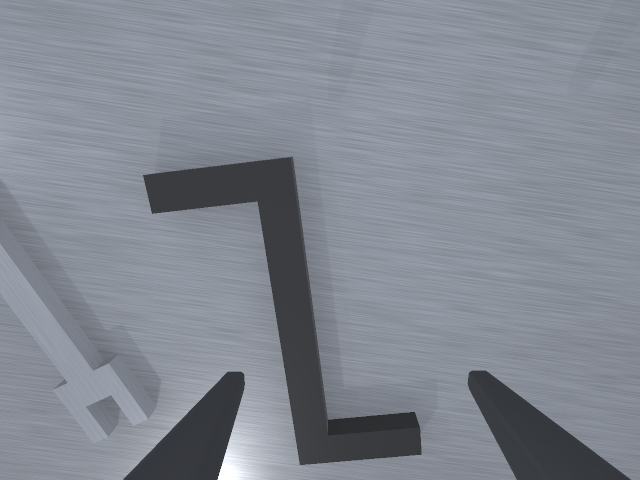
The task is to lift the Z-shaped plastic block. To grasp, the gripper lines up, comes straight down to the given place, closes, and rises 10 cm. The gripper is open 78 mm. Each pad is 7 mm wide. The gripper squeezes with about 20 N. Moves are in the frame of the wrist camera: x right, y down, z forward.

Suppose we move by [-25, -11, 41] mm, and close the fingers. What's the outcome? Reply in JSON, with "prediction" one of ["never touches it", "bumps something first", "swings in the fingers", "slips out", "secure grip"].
{"prediction": "secure grip"}

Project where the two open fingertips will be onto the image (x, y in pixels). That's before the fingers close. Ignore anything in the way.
[209, 321] and [378, 320]

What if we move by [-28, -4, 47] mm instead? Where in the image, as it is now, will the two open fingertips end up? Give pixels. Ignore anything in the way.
[205, 334] and [368, 333]

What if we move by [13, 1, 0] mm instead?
[280, 381] and [504, 380]
